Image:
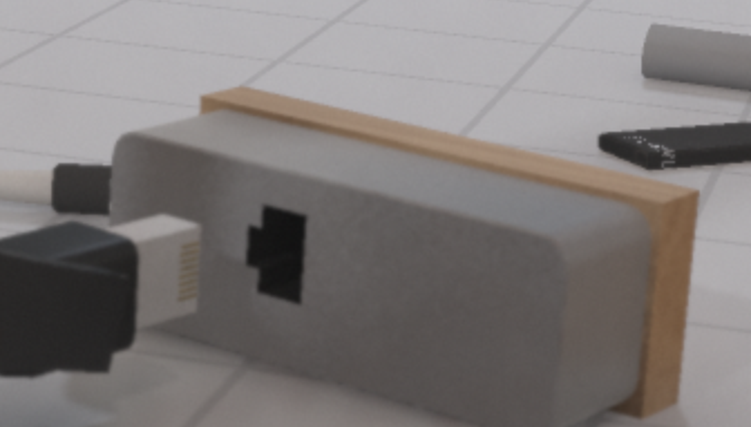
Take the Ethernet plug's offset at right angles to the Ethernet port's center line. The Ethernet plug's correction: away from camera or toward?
Toward the camera.
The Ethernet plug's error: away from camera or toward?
Away from the camera.
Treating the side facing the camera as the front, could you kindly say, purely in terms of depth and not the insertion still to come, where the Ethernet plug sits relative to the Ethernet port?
Behind it
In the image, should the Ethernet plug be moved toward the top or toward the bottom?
Bottom
